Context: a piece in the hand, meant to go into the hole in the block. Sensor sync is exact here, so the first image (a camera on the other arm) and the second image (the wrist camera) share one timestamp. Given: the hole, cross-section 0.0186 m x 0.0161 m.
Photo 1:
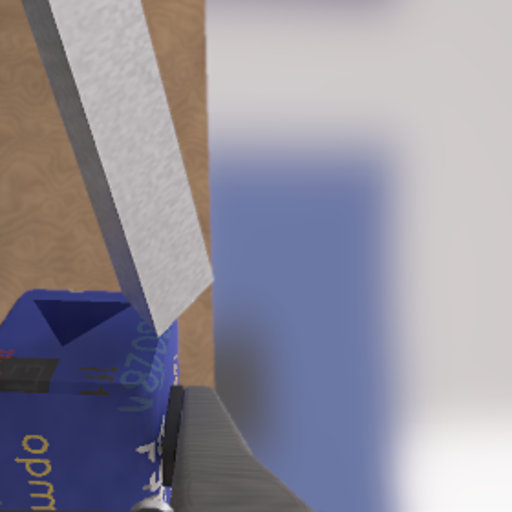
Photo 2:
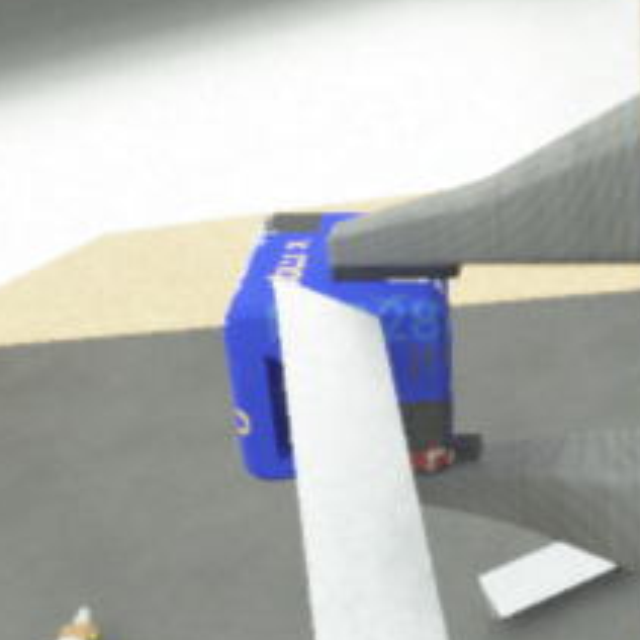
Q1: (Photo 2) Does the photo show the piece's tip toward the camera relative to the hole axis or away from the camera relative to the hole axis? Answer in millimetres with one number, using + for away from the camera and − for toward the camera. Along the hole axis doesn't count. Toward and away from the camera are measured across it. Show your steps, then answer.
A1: Photo 2: leading end at (314, 321), hole at (306, 408)
Photo 1: leading end at (165, 305), hole at (77, 315)
Let g be the gap along the axis, d the offset away from photo 2's camera, and s the offset to the right in photo 2
s ≈ -1.7 mm
In photo 2 it looks -12.7 mm out along the axis: 0.43 g + 0.9 d + 0.01 s = -12.7
In photo 1 it looks 0.3 mm out along the axis: 0.89 g + 0.25 d - 0.39 s = 0.3
Solving: g = 4.1 mm, d = -16.1 mm
Answer: -16.1
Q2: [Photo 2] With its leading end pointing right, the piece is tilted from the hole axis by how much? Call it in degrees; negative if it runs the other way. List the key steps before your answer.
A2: Leading end at (314, 321)
50 mm back along its center line: (348, 549)
If it were straight, that would be at (276, 481)
The difference has a component of 86.1 px right
At about 8.87 px/mm, that's 86.1 / 8.87 = 9.7 mm
Its rear end leans asin(9.7 / 50) = 11° that way, so its leading end points left
Answer: -11
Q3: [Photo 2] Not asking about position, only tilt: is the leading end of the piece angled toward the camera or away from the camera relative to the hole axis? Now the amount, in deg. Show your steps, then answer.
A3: Leading end at (314, 321)
50 mm back along its center line: (348, 549)
If it were straight, that would be at (276, 481)
The difference has a component of 58.1 px away from the camera
At about 7.42 px/mm, that's 58.1 / 7.42 = 7.8 mm
Its rear end leans asin(7.8 / 50) = 9° that way, so its leading end points toward the camera
Answer: 9° toward
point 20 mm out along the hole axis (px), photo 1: (67, 205)
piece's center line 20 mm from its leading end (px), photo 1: (132, 198)
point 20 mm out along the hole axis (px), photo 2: (294, 467)
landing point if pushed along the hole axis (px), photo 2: (316, 311)
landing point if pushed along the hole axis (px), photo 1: (166, 327)
